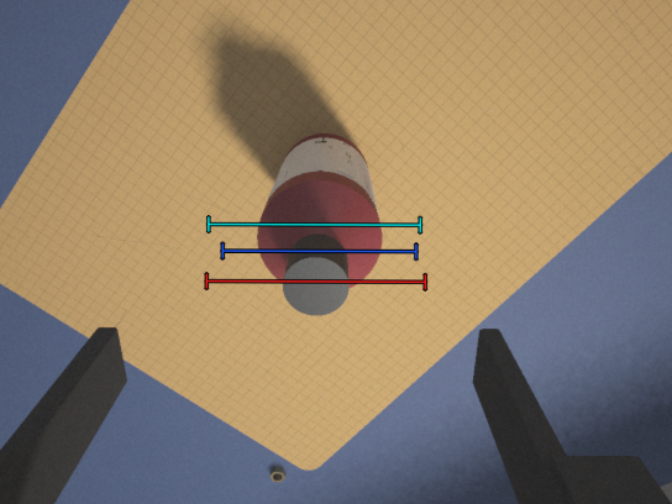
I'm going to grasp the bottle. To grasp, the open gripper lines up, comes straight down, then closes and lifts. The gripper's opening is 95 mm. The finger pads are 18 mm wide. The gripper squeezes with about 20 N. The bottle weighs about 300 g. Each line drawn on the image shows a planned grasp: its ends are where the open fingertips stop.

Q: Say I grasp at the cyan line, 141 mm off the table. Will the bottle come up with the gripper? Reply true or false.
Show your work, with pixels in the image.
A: Open fingertips: [208, 224] and [420, 225]
Way in: clear.
The fingers overlap it by 23 mm from their tips.
They meet a corner or a slope.
That's too steep for friction to hold.
Answer: false
